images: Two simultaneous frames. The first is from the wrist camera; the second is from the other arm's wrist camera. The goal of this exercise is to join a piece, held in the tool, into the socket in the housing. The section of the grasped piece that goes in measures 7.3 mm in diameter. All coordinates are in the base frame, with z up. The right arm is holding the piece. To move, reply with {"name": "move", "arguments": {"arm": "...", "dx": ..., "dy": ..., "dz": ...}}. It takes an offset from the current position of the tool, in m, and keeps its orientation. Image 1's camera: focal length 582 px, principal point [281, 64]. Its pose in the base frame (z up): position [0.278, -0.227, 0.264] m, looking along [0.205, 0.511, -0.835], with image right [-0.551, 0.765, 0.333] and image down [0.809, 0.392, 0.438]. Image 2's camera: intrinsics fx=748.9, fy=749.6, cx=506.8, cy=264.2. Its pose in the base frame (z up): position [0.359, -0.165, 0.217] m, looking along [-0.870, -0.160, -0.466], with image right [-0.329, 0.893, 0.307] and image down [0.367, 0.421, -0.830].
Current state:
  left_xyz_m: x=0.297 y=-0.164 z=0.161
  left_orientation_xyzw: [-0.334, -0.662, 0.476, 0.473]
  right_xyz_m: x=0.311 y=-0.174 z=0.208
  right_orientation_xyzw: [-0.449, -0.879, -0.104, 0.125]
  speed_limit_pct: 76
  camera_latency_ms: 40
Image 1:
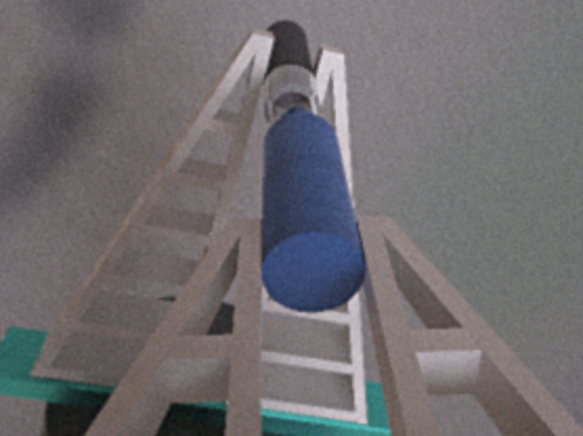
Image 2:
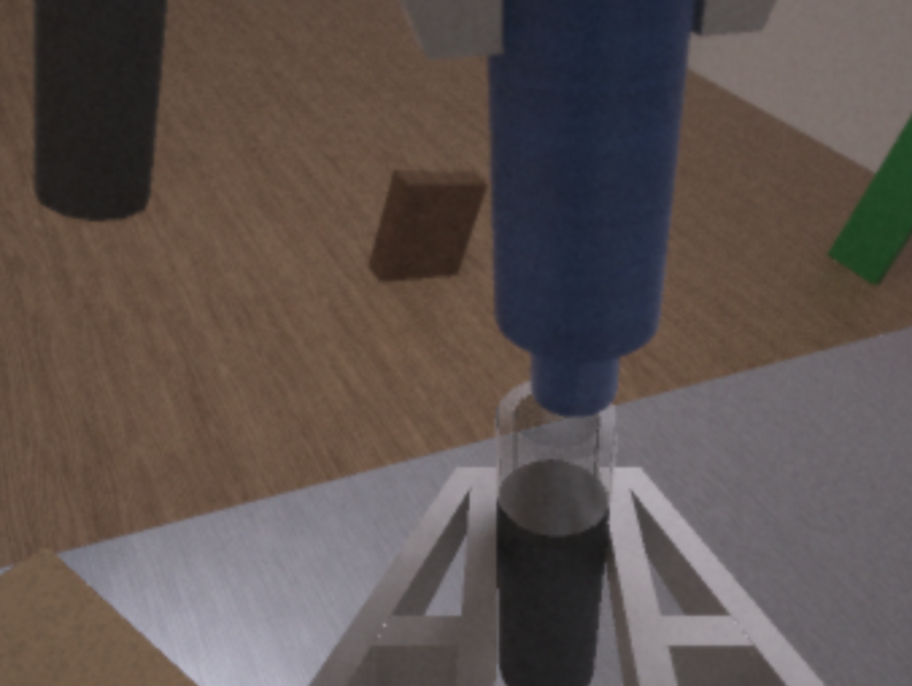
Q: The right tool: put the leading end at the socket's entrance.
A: {"name": "move", "arguments": {"arm": "right", "dx": -0.001, "dy": 0.000, "dz": -0.004}}
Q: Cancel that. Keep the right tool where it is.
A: {"name": "move", "arguments": {"arm": "right", "dx": 0.000, "dy": 0.000, "dz": 0.000}}
